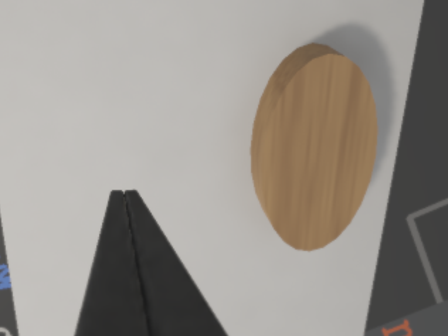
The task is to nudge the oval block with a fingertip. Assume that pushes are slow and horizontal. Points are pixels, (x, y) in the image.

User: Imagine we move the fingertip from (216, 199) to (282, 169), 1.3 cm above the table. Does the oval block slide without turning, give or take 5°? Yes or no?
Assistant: Yes
